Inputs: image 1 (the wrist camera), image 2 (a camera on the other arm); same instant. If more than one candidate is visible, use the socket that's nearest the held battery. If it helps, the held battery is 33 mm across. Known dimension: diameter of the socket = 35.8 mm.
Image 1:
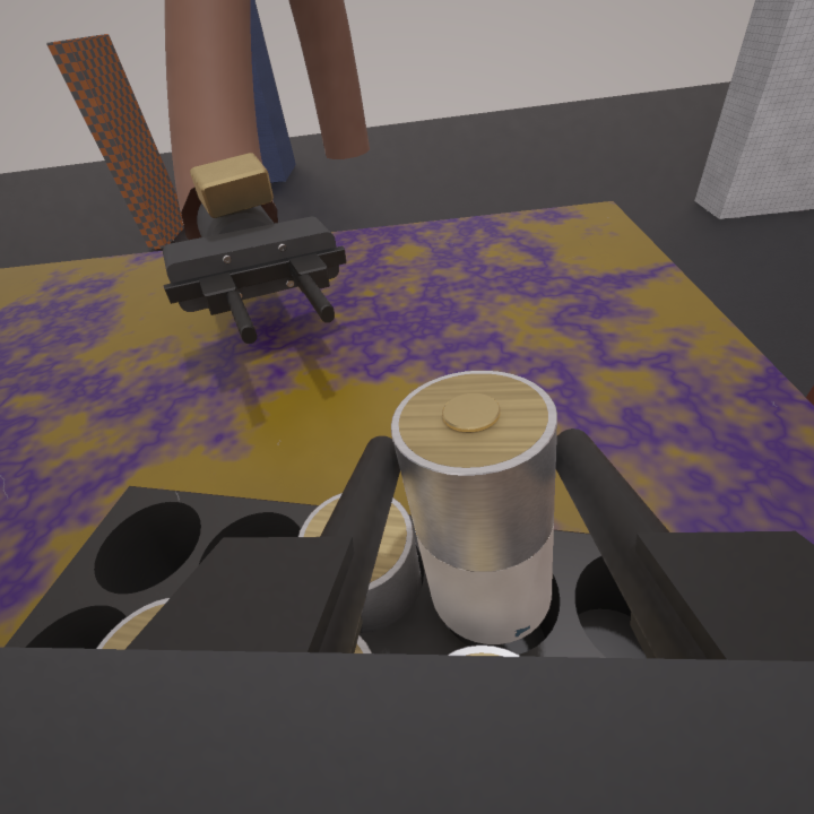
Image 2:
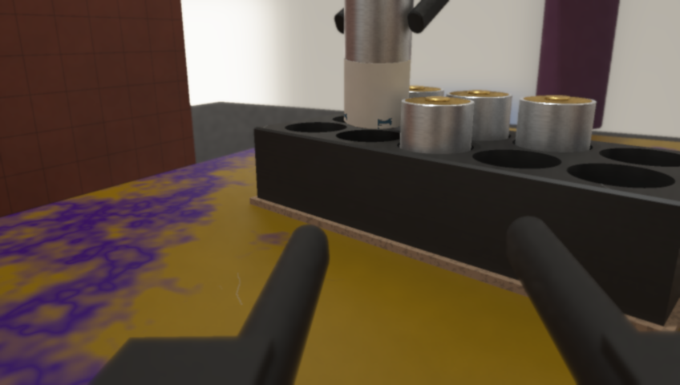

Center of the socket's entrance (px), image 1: x=496, y=590
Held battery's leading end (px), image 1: x=489, y=585
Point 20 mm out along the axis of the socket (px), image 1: x=498, y=555
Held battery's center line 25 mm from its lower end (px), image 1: x=483, y=528
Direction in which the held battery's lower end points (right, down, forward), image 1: [0.17, 0.79, 0.59]
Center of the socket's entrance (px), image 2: x=369, y=135
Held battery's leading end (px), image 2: x=375, y=120
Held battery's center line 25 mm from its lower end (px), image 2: x=377, y=71
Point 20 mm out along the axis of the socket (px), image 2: x=370, y=96
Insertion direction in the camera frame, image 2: [0.00, 0.96, 0.29]
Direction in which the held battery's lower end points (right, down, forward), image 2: [0.00, 0.92, 0.40]
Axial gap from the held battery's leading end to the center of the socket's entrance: 7.8 mm
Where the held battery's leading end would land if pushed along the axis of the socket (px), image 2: x=375, y=135
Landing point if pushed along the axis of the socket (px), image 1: x=489, y=597

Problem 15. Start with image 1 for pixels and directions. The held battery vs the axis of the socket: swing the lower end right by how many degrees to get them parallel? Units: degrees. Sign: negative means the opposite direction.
-4

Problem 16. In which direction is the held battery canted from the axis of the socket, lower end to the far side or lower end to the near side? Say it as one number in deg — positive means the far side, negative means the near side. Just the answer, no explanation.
-5

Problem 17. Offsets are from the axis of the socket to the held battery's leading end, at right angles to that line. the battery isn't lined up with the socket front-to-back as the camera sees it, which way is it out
forward, toward the camera

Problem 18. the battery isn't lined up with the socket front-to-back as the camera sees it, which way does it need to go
back, away from the camera

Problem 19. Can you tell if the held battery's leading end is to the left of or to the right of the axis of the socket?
Left

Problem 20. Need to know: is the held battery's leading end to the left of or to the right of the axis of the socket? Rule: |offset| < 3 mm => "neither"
neither

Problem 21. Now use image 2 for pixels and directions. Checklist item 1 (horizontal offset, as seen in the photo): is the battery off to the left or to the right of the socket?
Right
